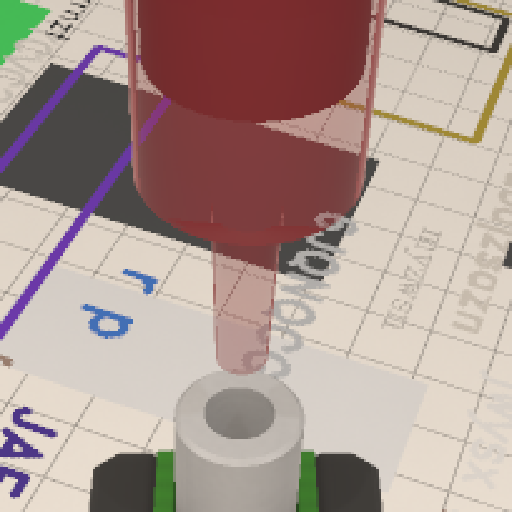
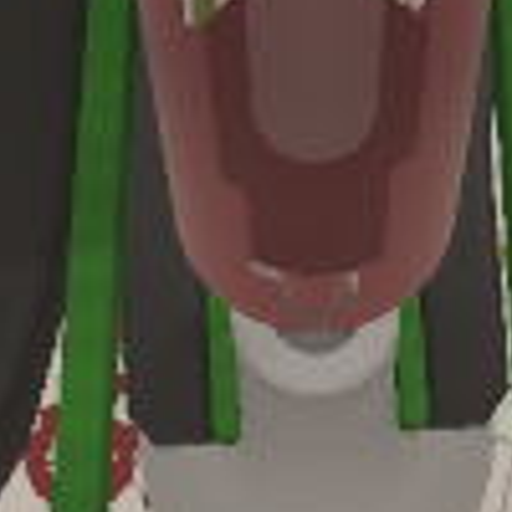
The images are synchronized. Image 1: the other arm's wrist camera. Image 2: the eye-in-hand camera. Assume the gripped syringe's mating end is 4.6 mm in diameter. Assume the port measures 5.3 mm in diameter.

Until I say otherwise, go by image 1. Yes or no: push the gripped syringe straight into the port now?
Yes. It's lined up and straight, so guide it straight in.
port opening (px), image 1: (239, 413)
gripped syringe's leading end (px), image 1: (241, 356)
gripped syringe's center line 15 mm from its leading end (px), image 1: (248, 185)
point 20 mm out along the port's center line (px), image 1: (247, 198)
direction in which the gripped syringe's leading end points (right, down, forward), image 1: [-0.02, 0.62, 0.79]
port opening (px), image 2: (315, 310)
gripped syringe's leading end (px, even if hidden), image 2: (315, 282)
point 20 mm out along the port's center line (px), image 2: (315, 208)
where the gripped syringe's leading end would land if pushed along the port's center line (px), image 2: (315, 310)
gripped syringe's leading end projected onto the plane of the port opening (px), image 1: (239, 413)
